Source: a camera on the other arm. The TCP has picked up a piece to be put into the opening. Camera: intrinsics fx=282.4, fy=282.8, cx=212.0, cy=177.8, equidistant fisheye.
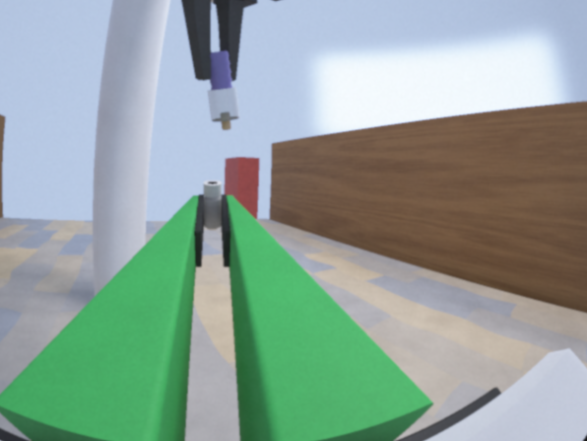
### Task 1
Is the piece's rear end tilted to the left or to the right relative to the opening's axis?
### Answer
left

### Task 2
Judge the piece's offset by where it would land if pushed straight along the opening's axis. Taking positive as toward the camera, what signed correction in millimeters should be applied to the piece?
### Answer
+5.2 mm

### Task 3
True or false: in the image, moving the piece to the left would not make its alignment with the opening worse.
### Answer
True

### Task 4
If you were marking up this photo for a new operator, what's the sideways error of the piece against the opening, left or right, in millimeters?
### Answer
Right, 6.7 mm

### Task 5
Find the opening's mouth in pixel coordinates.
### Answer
[212, 182]

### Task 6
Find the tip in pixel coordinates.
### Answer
[226, 129]

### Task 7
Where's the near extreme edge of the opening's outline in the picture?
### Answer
[212, 184]

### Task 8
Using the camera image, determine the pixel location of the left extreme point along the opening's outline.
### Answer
[207, 182]

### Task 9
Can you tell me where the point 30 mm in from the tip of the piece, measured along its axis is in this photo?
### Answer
[219, 67]

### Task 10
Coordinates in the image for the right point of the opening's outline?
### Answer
[217, 182]

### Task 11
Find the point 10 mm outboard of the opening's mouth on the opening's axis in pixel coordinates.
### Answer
[212, 162]

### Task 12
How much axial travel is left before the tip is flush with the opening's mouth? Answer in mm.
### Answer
25.2 mm

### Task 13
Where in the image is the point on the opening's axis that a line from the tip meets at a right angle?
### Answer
[212, 130]

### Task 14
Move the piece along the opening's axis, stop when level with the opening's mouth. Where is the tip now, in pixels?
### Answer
[226, 180]
